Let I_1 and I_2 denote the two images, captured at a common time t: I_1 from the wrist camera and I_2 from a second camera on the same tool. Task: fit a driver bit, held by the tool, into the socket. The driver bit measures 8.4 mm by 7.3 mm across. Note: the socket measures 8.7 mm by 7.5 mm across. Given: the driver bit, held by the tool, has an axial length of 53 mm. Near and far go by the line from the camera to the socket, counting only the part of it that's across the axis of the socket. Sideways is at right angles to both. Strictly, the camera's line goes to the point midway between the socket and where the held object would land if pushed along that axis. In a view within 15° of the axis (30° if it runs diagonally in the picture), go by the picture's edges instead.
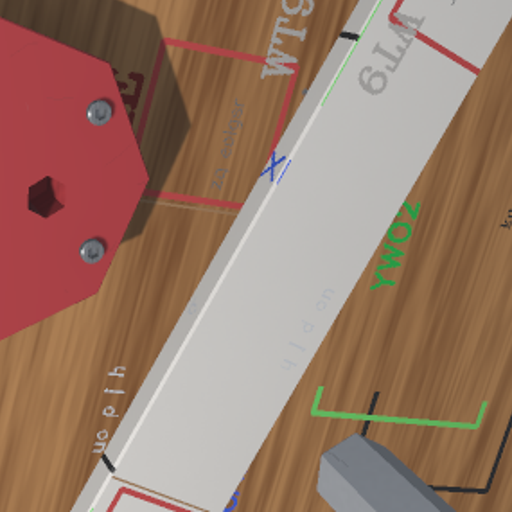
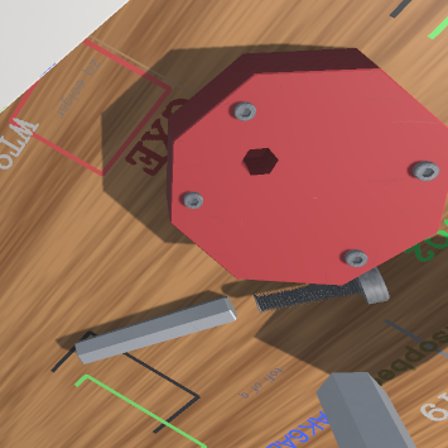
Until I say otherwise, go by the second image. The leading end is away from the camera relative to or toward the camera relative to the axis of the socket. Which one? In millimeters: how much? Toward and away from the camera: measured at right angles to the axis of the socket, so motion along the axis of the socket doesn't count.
toward, 4.1 mm

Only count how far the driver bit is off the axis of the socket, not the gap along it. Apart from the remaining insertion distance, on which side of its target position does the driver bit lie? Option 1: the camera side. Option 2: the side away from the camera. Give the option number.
1

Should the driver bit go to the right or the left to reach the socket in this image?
The right

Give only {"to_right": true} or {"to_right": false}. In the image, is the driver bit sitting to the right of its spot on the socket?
{"to_right": false}
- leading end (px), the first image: [347, 465]
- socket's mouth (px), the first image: [46, 197]
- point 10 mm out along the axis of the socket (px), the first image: [66, 215]
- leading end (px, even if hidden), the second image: [348, 389]
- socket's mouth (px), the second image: [259, 161]
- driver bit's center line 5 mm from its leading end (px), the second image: [362, 417]
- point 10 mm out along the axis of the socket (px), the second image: [267, 180]
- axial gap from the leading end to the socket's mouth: 78.4 mm
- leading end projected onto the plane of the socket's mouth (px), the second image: [247, 150]
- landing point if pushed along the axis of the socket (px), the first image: [65, 205]

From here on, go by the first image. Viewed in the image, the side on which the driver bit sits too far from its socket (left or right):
Right
